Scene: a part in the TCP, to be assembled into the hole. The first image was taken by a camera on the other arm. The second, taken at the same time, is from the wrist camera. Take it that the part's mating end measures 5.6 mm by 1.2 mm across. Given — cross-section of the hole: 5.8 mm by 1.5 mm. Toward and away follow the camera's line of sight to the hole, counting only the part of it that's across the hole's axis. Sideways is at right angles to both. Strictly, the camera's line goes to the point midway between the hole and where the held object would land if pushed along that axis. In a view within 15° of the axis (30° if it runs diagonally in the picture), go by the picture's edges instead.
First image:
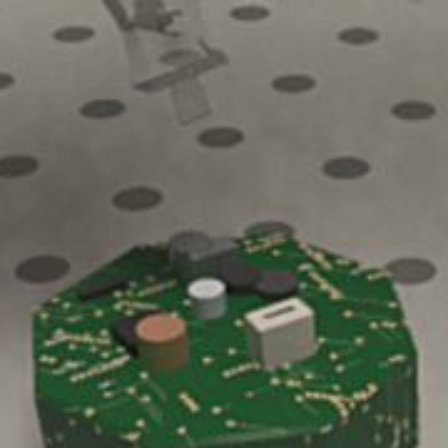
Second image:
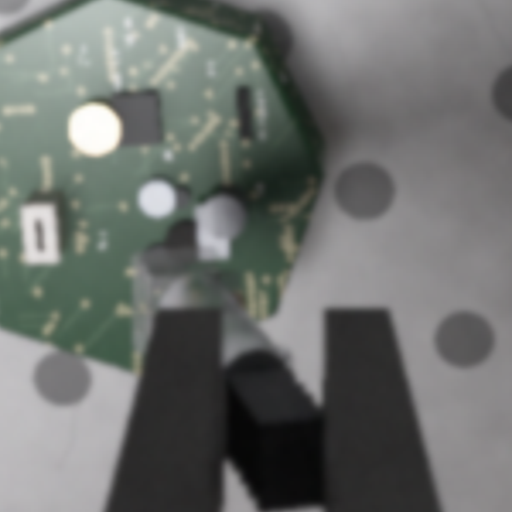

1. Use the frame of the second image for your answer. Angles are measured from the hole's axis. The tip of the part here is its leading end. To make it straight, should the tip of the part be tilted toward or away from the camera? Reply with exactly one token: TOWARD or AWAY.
TOWARD
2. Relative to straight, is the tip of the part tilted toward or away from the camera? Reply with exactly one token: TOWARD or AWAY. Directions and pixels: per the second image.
AWAY
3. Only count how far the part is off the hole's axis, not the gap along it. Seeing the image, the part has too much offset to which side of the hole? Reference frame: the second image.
The right
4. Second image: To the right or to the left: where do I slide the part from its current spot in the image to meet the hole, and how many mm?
To the left, 20.8 mm
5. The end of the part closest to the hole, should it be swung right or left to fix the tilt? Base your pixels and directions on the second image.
It should be swung right.
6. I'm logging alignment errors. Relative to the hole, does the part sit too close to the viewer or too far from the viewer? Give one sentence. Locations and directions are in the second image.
It sits too close to the viewer.
